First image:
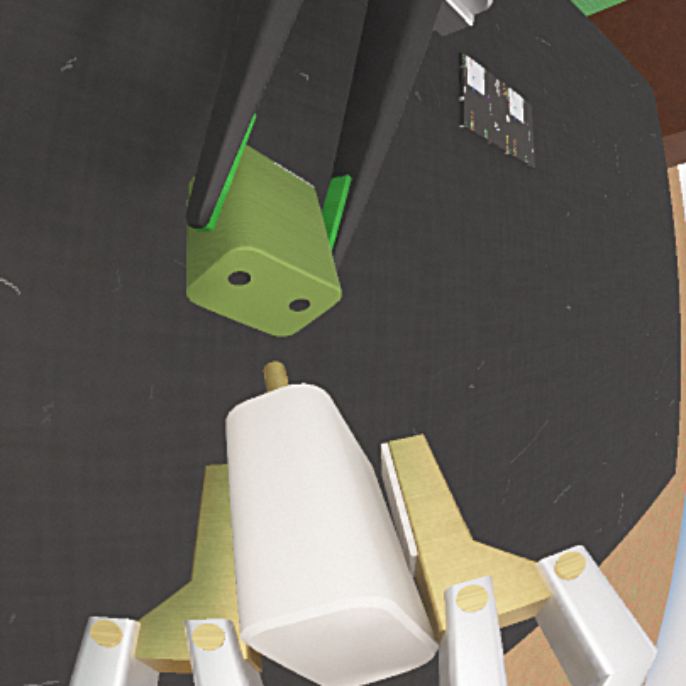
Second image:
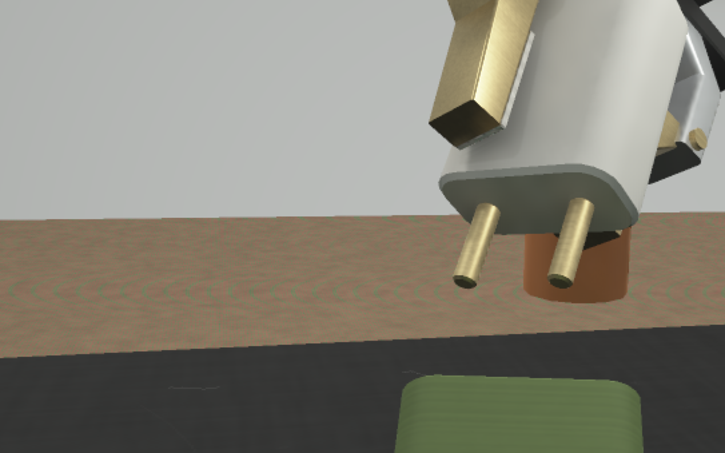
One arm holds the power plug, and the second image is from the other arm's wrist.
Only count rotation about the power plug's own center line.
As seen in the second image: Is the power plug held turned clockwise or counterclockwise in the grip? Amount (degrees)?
16° clockwise

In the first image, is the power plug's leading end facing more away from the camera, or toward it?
away

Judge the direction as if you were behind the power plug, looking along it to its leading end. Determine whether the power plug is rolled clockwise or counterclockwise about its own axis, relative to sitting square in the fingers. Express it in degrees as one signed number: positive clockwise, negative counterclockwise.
-16

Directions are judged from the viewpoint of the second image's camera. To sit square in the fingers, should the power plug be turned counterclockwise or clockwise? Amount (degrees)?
16° counterclockwise
